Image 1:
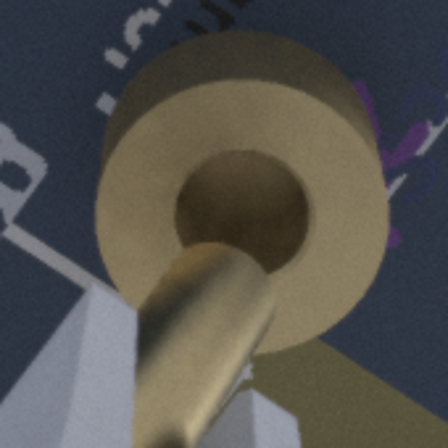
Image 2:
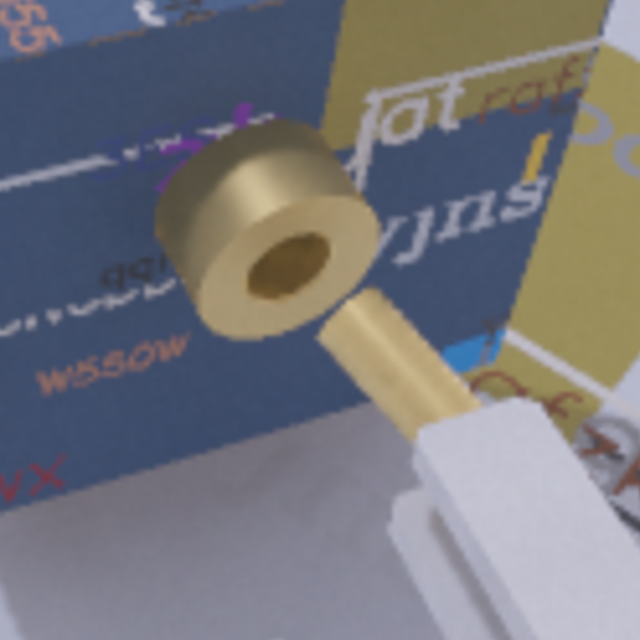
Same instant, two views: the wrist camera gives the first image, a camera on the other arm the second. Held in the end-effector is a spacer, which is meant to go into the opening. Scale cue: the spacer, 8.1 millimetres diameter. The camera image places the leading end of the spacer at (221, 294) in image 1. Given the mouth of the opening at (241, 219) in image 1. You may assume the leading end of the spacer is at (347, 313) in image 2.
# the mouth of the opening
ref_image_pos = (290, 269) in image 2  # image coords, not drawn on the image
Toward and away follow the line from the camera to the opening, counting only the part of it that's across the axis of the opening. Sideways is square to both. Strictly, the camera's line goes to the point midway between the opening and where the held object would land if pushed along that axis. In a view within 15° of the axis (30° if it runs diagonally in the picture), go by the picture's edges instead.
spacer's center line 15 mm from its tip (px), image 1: (143, 410)
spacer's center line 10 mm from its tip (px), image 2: (411, 384)
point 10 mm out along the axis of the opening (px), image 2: (332, 338)
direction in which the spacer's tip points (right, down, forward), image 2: [-0.60, -0.70, 0.37]
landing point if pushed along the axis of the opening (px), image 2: (315, 261)
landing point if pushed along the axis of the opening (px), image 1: (220, 251)

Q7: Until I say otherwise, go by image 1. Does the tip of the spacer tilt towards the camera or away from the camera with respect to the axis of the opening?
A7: towards

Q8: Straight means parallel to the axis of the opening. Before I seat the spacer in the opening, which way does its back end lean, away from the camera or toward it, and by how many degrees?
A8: Away from the camera, by 7.5 degrees.

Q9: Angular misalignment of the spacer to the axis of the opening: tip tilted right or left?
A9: right

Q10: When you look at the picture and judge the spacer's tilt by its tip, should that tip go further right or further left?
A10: The tip should go further left.

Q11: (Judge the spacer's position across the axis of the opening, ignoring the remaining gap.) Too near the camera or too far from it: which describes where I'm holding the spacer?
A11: Too far from it.

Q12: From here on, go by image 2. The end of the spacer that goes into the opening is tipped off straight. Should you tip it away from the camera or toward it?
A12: away
